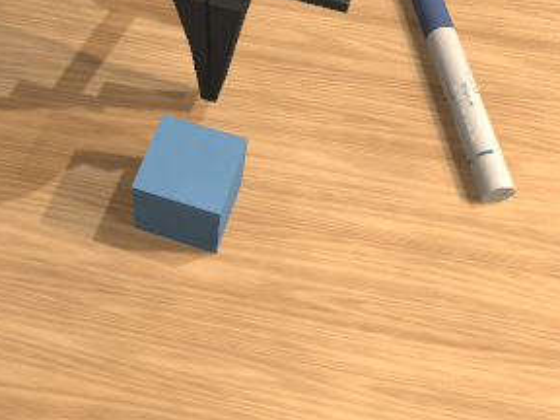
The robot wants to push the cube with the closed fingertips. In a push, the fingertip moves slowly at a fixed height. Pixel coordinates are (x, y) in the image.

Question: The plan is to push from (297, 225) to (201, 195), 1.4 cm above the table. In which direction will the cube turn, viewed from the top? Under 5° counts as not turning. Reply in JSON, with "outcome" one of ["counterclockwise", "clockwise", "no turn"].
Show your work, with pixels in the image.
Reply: In the image, it goes mostly left.
The center of mass is at (190, 185). Projected to the push's height, it's at (189, 192).
The push's line passes through the center of mass.
Pushing left, through the center of mass, slides it with almost no turn.
Answer: {"outcome": "no turn"}
